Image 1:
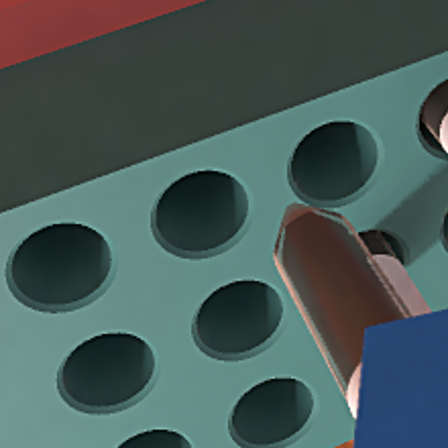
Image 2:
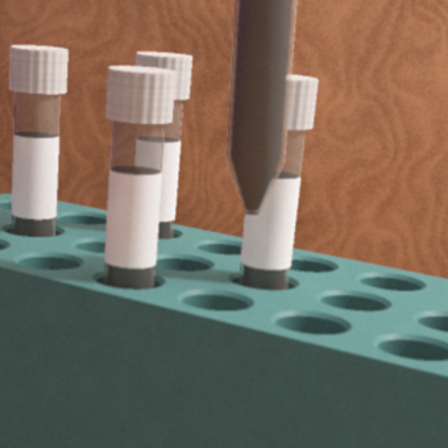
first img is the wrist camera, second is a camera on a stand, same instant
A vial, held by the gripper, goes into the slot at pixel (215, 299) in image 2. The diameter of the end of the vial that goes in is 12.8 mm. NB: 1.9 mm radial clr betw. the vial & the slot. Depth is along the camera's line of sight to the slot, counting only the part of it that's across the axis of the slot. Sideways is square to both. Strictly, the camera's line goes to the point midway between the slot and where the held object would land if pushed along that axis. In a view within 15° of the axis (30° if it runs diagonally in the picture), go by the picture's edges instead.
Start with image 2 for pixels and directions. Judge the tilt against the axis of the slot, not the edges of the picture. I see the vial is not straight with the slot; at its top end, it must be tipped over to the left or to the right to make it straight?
It must be tipped to the right.

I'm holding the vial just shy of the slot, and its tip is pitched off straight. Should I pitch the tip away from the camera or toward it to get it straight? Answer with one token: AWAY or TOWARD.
TOWARD

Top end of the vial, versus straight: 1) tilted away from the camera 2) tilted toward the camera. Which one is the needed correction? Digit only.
1

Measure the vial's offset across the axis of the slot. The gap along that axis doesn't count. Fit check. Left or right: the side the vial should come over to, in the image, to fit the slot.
Left

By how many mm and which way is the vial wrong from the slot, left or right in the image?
6.4 mm right

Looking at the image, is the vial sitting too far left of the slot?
No

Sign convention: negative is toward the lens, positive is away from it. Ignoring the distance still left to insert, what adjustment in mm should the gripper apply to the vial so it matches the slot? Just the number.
15.4

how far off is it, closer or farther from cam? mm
closer, 15.4 mm

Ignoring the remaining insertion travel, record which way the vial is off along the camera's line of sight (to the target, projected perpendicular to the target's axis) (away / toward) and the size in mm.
Toward, 15.4 mm
